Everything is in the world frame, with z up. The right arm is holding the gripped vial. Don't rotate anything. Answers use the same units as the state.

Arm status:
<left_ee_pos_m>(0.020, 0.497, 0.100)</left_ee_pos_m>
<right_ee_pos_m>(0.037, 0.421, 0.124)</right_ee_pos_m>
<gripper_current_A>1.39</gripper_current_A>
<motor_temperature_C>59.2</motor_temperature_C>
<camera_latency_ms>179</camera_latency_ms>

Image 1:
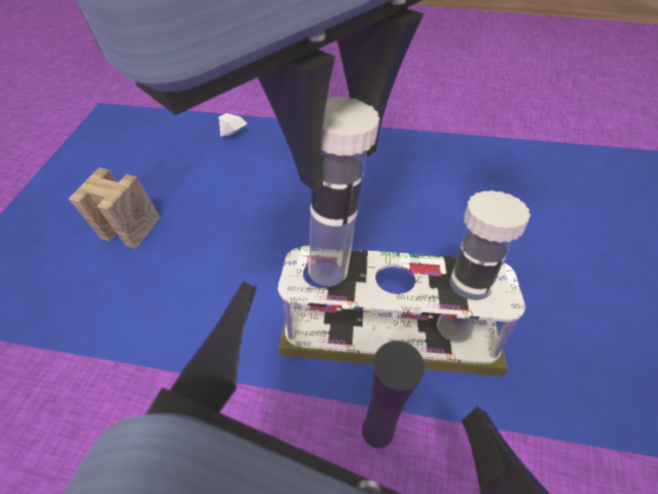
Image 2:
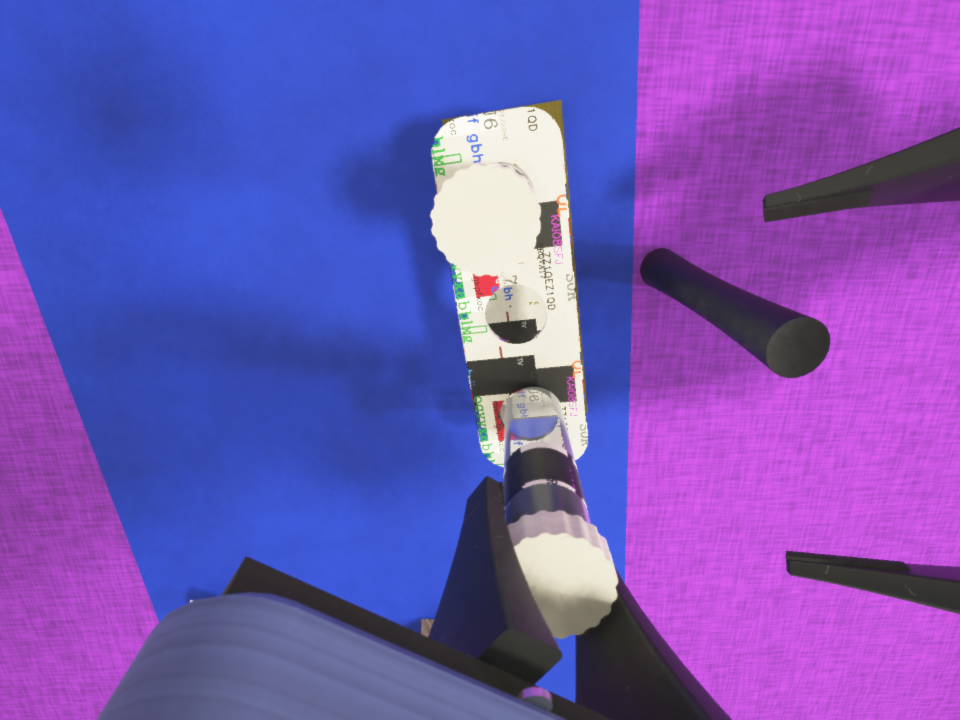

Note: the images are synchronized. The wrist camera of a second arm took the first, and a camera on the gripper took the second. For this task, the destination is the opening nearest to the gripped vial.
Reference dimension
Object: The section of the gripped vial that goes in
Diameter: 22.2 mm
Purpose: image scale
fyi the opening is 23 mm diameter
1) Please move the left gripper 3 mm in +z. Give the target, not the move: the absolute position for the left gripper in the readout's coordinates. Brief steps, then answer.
Now at (0.020, 0.497, 0.100)
Move by (0.000, 0.000, 0.003)
x: 0.020 + 0.000 = 0.020
y: 0.497 + 0.000 = 0.497
z: 0.100 + 0.003 = 0.103
Answer: (0.020, 0.497, 0.103)
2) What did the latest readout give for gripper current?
1.39 A
